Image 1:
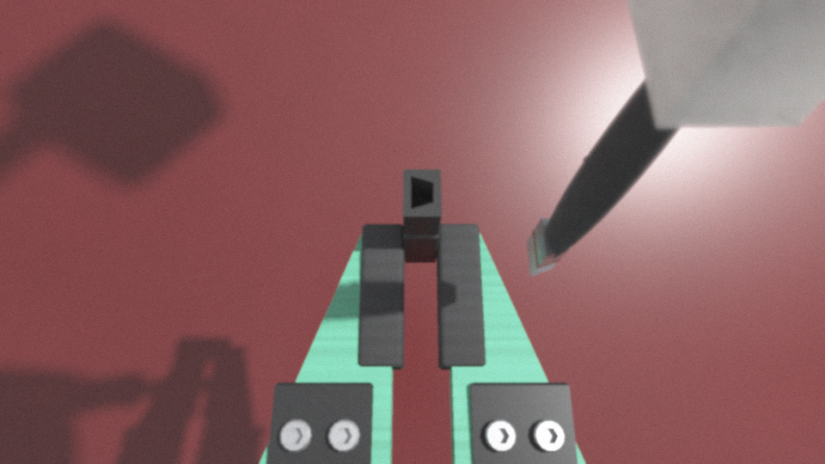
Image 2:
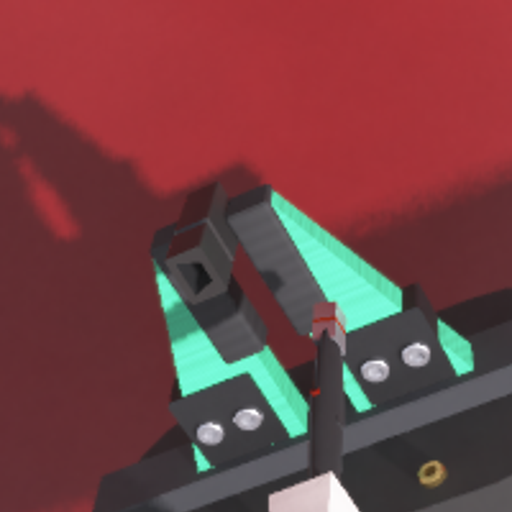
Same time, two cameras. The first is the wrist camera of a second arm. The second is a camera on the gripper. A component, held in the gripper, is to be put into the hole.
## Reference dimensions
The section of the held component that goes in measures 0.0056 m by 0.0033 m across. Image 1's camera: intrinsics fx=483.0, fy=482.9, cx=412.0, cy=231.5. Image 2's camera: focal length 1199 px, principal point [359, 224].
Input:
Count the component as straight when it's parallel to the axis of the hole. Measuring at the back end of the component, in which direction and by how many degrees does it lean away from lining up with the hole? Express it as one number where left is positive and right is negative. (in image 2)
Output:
-2°
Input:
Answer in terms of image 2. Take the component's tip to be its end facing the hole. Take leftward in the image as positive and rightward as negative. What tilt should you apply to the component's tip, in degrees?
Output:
-2°
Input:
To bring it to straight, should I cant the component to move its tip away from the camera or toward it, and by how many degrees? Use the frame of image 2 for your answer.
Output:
Tip away from the camera, 2°
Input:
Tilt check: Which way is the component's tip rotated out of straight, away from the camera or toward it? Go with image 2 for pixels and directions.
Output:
The tip is rotated 2° toward the camera.
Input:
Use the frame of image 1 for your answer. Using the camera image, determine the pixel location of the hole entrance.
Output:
[422, 192]
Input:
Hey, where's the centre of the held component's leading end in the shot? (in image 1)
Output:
[538, 259]
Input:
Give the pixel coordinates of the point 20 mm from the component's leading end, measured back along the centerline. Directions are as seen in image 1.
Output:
[582, 203]
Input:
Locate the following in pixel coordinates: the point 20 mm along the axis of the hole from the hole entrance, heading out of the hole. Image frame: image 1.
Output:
[425, 119]
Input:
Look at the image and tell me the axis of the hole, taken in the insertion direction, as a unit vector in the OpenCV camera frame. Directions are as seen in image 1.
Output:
[0.00, 0.40, 0.92]
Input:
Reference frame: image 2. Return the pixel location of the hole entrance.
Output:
[196, 275]
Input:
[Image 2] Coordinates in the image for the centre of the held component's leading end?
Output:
[332, 312]
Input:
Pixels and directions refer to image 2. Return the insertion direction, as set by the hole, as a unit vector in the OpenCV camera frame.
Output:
[0.03, -0.48, 0.88]
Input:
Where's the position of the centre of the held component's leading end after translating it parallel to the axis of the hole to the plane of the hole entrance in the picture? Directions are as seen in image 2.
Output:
[333, 300]
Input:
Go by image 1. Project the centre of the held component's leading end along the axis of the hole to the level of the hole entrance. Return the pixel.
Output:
[533, 266]
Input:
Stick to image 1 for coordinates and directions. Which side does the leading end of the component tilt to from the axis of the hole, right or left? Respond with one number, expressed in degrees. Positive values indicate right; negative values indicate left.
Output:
-1
